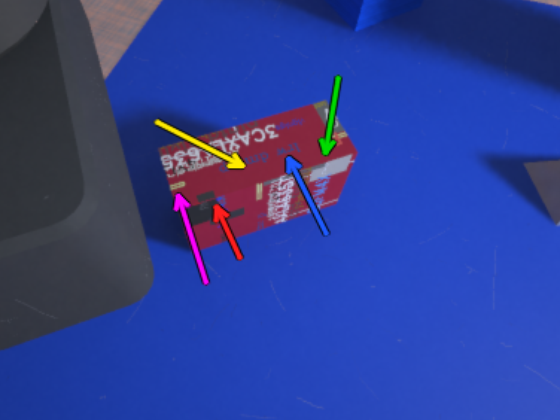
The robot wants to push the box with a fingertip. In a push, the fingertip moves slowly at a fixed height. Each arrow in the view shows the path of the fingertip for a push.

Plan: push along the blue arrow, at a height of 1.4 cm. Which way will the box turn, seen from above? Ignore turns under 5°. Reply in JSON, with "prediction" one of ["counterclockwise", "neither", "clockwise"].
{"prediction": "counterclockwise"}
